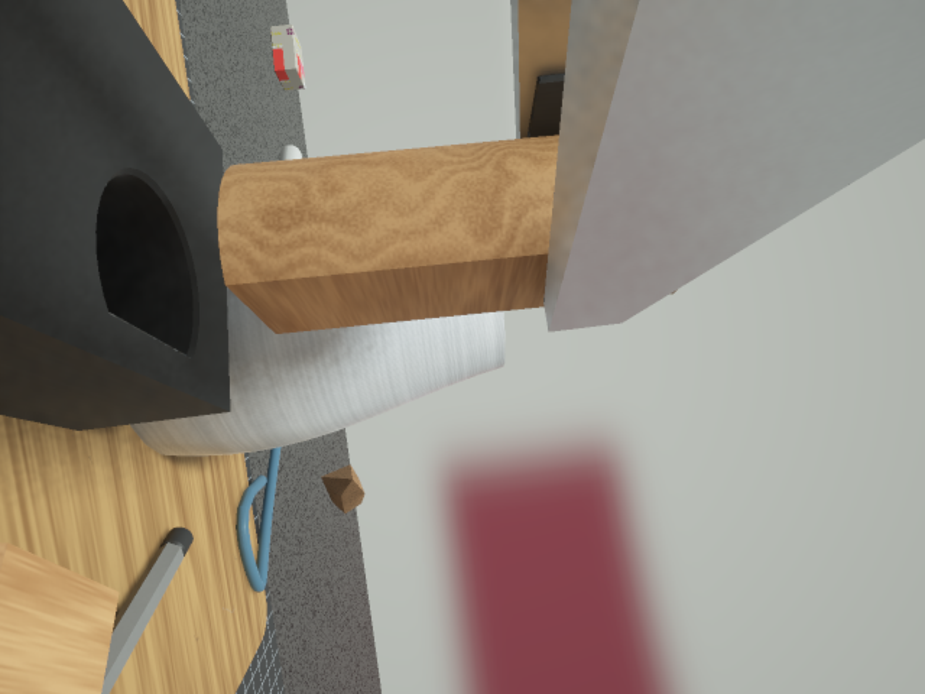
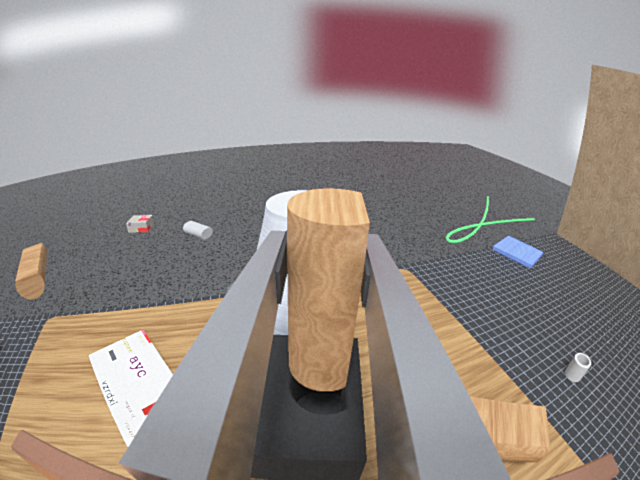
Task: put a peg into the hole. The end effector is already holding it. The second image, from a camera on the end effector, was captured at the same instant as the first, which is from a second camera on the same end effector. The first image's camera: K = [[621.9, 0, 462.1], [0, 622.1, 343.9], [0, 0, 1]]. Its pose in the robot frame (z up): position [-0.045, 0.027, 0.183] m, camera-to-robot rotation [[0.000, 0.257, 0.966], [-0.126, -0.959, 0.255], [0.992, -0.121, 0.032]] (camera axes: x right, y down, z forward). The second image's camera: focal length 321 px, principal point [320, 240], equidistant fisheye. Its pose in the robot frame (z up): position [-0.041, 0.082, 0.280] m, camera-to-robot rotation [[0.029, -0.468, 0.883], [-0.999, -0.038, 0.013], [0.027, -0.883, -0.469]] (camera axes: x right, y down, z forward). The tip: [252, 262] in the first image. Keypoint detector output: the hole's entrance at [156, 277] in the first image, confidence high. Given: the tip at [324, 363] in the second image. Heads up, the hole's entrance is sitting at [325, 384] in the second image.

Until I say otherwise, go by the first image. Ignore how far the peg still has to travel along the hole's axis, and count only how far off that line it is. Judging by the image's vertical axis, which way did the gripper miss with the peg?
Up
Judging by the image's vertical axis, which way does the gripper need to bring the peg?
Down
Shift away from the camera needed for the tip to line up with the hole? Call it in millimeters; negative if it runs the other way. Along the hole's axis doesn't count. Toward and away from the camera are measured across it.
-0.7
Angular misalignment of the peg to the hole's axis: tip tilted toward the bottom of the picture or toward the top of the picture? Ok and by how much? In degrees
1.1 degrees up
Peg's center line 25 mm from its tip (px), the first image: [377, 249]
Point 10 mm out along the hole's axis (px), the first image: [207, 271]
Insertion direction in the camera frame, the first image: [-0.99, 0.12, -0.03]
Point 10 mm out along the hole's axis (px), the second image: [325, 373]
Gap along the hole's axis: 18.9 mm
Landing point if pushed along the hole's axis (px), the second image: [323, 383]
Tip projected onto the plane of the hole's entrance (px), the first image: [156, 273]
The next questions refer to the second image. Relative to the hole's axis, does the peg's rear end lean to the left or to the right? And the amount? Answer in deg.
1.0 degrees right
